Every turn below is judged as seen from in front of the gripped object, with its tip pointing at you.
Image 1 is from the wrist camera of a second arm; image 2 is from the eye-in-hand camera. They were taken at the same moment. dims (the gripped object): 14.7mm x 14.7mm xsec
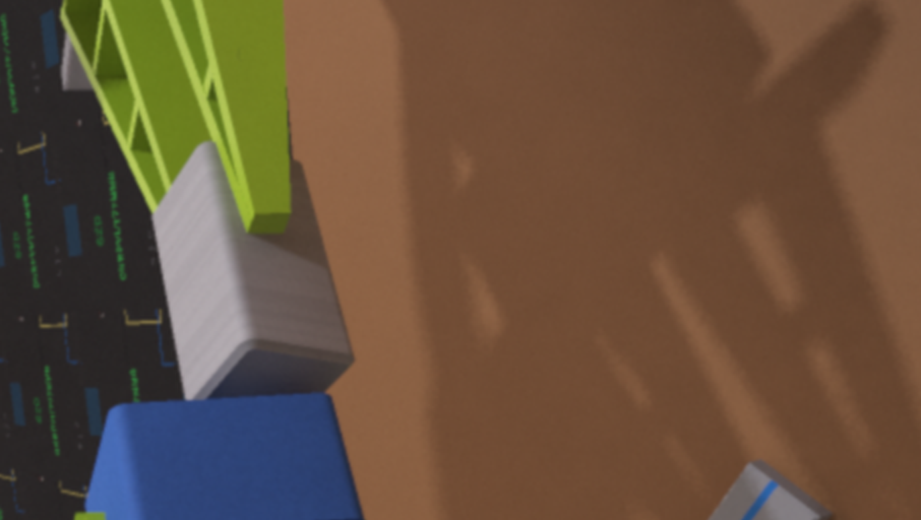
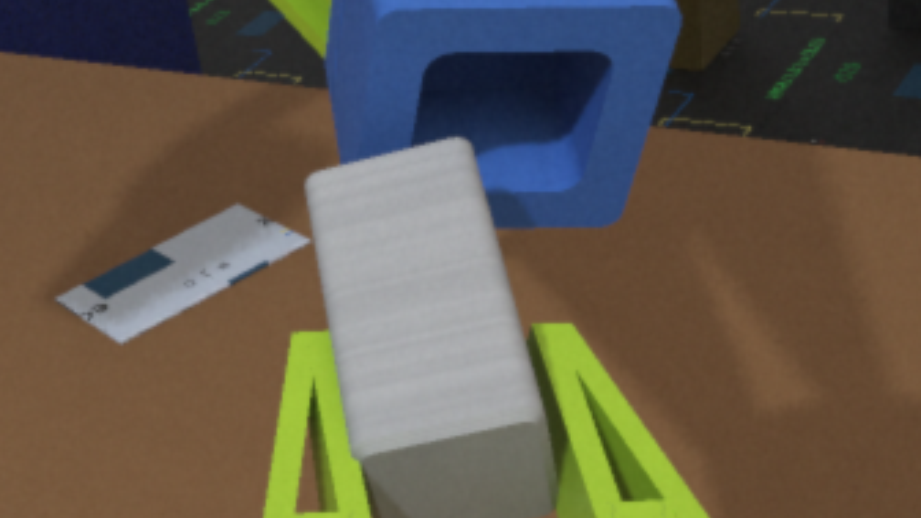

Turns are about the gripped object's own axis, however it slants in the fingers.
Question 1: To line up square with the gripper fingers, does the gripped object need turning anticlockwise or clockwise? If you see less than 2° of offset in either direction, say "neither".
Anticlockwise

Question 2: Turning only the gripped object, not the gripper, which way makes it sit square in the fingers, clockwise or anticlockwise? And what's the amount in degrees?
Anticlockwise, 17°

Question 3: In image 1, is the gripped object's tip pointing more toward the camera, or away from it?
Toward
